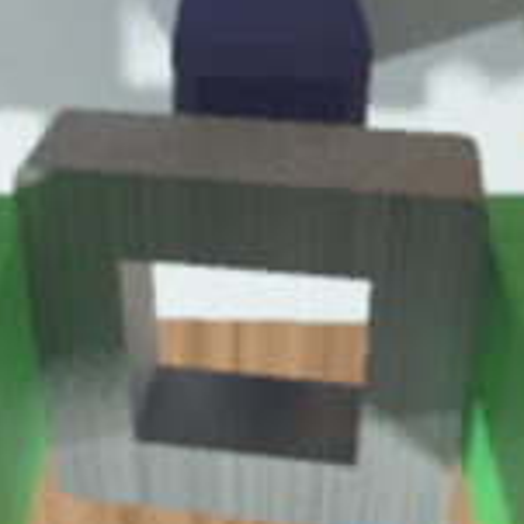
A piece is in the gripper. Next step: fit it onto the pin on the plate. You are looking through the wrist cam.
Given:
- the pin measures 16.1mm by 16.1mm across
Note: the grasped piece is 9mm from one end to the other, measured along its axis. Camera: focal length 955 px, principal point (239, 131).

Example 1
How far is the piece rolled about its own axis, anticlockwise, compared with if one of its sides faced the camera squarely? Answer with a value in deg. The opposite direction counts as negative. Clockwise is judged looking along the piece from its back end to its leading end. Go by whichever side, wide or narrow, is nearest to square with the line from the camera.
10
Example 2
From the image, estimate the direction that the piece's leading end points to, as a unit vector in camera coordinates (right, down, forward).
[0.15, -0.47, 0.87]
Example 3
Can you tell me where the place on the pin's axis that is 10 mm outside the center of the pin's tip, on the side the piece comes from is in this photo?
(271, 210)
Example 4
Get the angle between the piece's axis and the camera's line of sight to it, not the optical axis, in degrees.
38
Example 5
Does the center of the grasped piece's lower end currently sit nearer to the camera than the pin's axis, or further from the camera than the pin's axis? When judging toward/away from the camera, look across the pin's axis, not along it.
further
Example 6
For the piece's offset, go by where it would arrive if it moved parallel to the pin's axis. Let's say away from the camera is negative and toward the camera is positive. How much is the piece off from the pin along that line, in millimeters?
-11.6 mm
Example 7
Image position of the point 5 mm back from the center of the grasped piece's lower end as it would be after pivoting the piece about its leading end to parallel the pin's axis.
(260, 330)
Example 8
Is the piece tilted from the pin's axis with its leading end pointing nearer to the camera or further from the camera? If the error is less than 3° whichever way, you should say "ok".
ok
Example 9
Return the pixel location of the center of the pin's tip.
(269, 145)
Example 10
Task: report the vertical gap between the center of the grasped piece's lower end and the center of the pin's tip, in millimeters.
4.1
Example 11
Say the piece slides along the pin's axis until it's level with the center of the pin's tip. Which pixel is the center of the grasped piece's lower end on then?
(259, 263)
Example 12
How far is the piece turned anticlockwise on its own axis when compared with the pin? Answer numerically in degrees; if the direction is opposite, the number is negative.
1
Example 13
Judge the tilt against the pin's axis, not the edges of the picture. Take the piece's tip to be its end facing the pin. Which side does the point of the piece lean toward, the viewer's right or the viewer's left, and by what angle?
The viewer's right, 8°
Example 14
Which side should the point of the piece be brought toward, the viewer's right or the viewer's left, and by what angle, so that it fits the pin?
The viewer's left, 8°
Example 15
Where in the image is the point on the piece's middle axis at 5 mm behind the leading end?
(251, 331)
